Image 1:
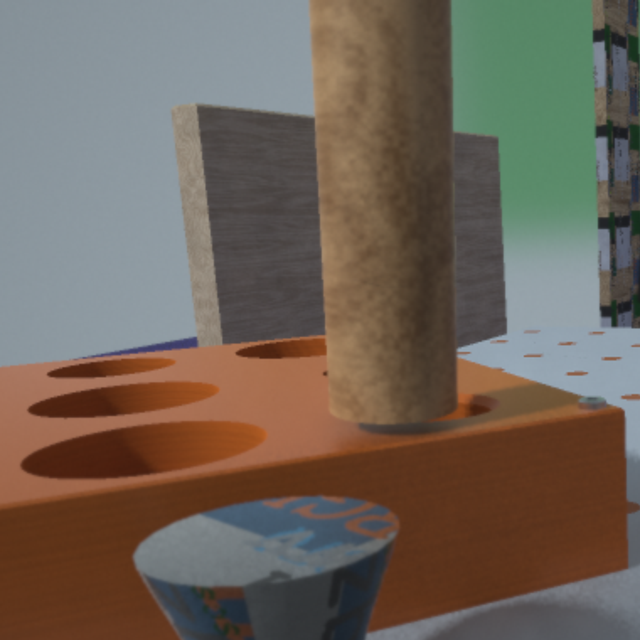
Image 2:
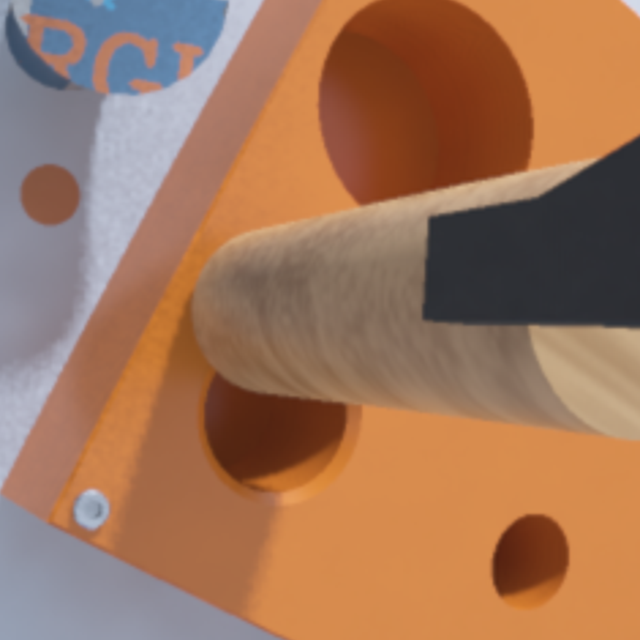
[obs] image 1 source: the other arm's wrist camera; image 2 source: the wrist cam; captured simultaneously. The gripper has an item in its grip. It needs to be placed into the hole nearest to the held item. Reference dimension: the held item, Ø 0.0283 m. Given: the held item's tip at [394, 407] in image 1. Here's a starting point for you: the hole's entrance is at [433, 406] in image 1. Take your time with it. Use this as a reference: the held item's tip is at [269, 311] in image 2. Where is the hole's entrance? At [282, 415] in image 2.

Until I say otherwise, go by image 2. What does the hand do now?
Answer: Swing the item's rear end 4 deg farther from the camera, pivoting on its leading end. Move the item 18.0 mm down in the image and 5.8 mm farther from the camera. Then guide it straight in.
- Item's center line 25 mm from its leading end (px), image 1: [390, 295]
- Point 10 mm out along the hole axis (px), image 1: [430, 366]
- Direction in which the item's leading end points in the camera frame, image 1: [0.00, 0.97, 0.25]
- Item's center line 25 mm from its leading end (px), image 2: [327, 308]
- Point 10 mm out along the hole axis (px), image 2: [306, 419]
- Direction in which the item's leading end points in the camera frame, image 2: [-0.33, -0.09, 0.94]
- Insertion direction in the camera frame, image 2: [-0.39, -0.10, 0.92]
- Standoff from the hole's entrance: 4.0 mm
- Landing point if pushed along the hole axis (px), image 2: [260, 311]
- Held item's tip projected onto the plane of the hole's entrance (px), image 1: [395, 424]
